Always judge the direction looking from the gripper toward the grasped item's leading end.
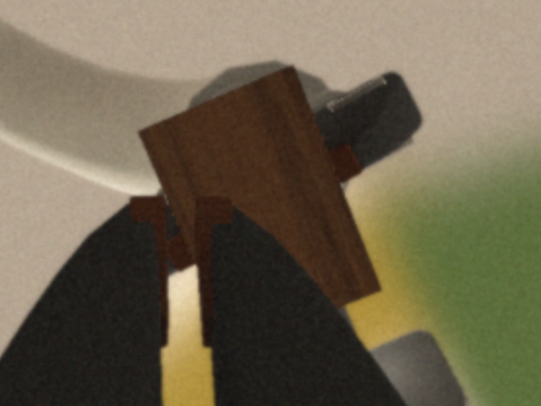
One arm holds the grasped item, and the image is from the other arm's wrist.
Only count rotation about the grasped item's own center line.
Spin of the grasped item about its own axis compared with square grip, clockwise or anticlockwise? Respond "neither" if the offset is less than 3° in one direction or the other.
anticlockwise

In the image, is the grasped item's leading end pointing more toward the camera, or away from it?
toward

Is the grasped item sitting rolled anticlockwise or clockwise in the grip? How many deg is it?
6.6° anticlockwise
